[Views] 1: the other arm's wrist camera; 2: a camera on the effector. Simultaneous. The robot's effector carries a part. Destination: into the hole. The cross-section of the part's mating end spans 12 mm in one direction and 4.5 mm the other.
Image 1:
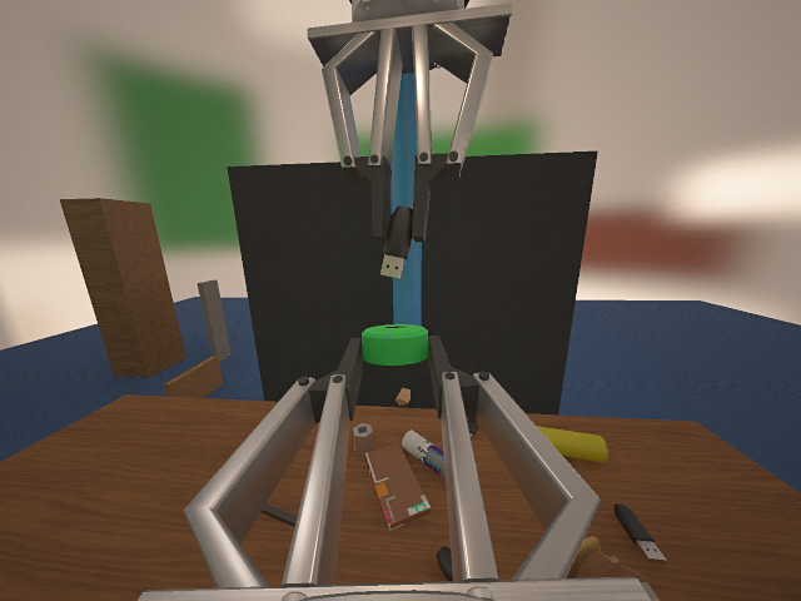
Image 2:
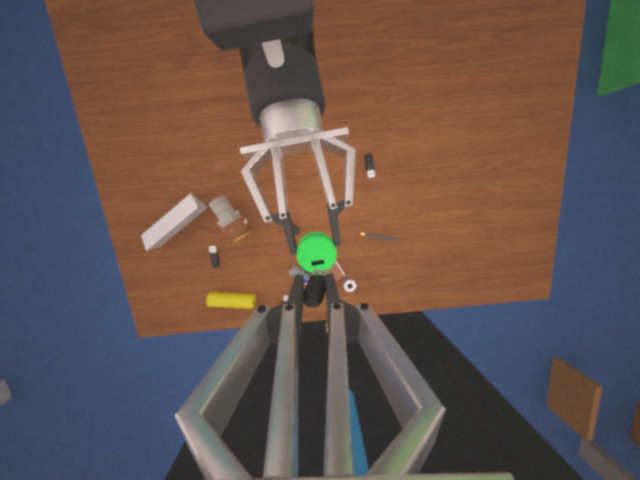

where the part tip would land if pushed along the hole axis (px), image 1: (392, 329)
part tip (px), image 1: (390, 277)
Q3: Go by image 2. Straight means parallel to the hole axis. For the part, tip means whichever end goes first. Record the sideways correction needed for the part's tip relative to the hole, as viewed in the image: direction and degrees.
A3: Left, 14°
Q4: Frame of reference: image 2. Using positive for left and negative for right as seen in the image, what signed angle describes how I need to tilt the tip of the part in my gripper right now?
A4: 14°
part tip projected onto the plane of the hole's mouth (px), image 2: (318, 255)
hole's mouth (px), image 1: (396, 327)
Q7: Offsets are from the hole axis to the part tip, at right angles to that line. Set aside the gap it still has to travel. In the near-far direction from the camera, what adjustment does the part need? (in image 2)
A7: Move it farther from the camera.
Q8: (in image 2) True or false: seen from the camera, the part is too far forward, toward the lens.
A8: True
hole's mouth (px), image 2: (317, 262)
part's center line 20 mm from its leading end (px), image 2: (316, 285)
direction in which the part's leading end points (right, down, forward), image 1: [-0.21, 0.98, 0.06]
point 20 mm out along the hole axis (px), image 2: (319, 272)
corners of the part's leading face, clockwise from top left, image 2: (313, 268), (327, 269), (328, 274), (313, 273)
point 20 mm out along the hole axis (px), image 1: (395, 294)
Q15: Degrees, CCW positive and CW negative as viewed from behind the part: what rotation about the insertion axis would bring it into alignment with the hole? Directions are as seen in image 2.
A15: 9°
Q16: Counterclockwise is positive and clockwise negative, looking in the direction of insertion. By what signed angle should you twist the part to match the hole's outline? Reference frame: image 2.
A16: +9°
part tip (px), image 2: (320, 271)
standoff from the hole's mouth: 31 mm
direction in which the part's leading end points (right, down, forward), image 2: [0.16, -0.39, 0.90]
